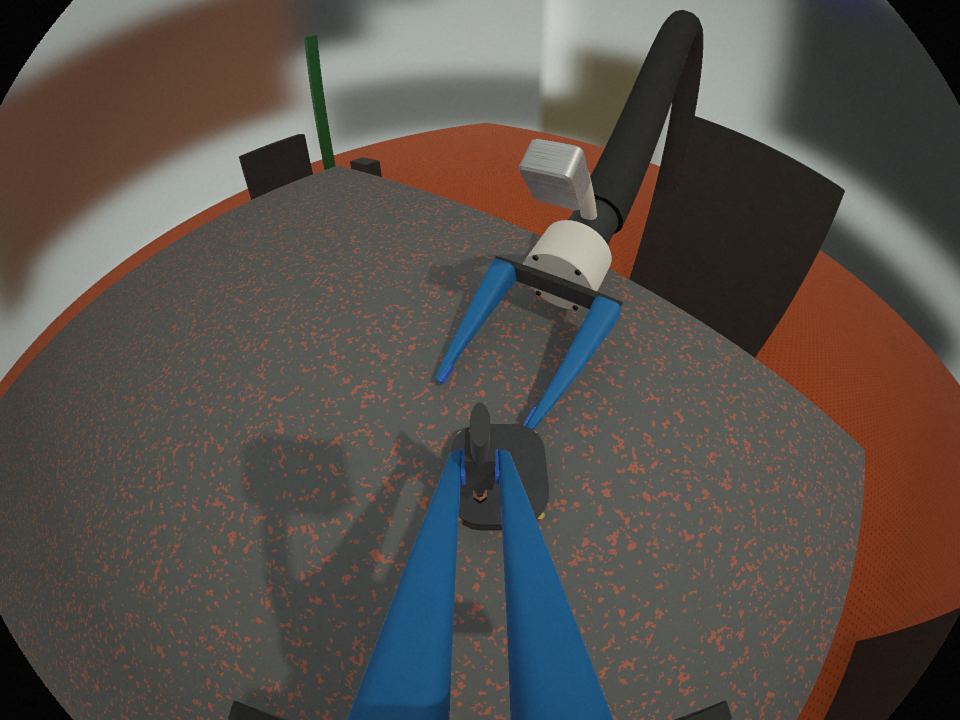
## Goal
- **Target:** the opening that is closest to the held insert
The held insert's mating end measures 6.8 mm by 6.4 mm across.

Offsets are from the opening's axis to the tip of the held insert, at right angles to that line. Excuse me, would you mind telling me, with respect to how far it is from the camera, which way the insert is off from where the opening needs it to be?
Too near the camera

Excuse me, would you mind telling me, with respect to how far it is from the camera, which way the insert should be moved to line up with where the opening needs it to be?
Farther from the camera
